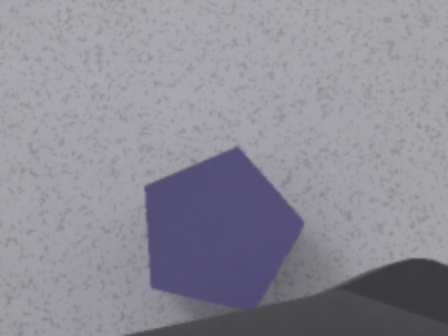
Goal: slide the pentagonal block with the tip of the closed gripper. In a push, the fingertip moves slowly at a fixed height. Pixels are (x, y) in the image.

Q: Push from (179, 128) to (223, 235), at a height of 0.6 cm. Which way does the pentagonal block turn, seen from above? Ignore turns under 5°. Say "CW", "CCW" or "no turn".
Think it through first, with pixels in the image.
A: In the image, it goes mostly down.
The center of mass is at (222, 234).
The push's line passes through the center of mass.
Pushing down, through the center of mass, slides it with almost no turn.
Answer: no turn
